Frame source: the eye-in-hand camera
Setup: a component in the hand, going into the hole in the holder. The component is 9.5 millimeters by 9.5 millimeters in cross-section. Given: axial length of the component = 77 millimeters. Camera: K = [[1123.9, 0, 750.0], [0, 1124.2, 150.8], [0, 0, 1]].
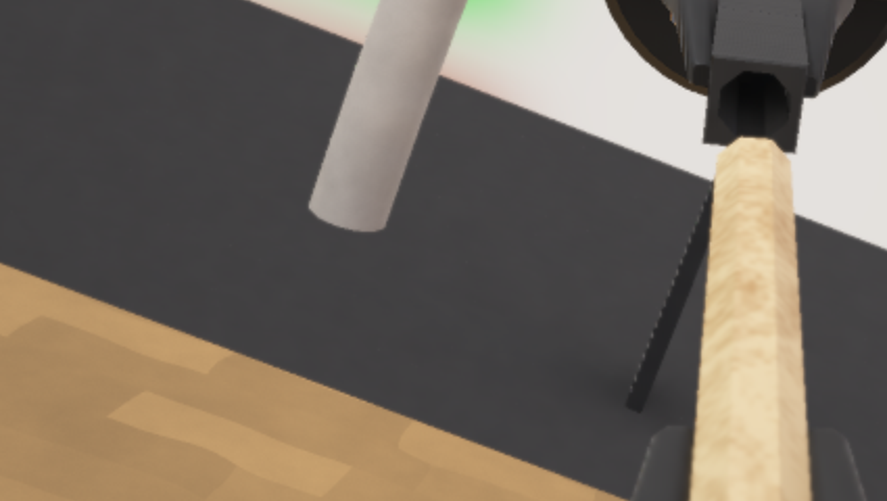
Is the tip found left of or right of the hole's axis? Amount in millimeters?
0 mm

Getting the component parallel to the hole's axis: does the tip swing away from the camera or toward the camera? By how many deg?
away, 3 degrees

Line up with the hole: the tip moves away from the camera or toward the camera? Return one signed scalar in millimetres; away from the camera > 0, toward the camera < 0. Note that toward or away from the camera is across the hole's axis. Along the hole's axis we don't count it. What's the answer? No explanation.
2

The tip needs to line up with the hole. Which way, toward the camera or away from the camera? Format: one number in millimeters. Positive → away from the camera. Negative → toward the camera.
2
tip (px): (752, 171)
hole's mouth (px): (754, 105)
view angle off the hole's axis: 20 degrees
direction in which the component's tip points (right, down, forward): [0.01, -0.43, 0.90]

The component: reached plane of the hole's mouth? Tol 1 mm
no
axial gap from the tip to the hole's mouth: 30 mm
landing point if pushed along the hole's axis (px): (754, 94)
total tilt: 3 degrees
